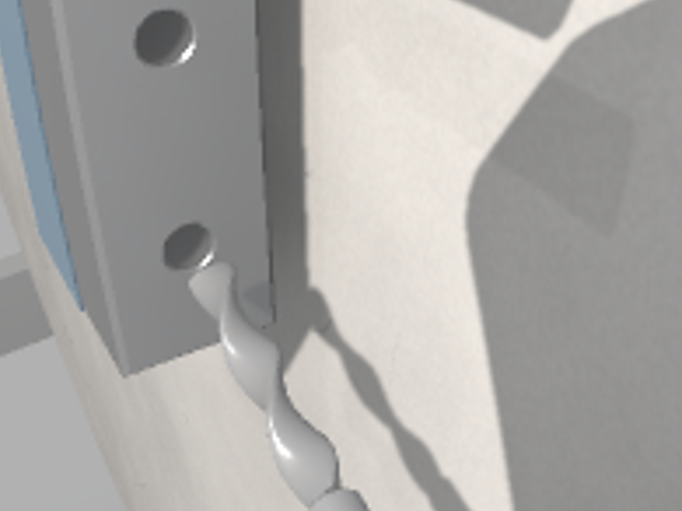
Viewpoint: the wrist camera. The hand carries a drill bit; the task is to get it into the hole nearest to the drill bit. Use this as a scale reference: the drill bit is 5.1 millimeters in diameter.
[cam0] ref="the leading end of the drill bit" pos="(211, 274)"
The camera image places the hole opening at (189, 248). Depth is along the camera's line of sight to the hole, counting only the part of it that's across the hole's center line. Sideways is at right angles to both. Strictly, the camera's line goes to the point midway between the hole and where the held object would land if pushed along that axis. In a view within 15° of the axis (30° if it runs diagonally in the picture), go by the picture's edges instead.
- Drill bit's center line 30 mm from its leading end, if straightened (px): (356, 455)
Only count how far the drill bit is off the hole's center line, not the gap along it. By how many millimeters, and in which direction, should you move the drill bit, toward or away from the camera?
0.8 mm toward the camera
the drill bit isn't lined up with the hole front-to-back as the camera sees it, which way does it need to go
forward, toward the camera
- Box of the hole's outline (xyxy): [164, 225, 213, 271]
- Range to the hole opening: 9.5 cm
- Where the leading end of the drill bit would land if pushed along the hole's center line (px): (194, 253)
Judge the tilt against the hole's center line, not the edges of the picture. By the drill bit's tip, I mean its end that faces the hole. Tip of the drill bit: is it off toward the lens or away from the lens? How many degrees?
Toward the lens, 4°
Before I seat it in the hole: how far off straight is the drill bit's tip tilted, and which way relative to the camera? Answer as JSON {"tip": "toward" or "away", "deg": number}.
{"tip": "toward", "deg": 4}
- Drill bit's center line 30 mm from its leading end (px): (326, 495)
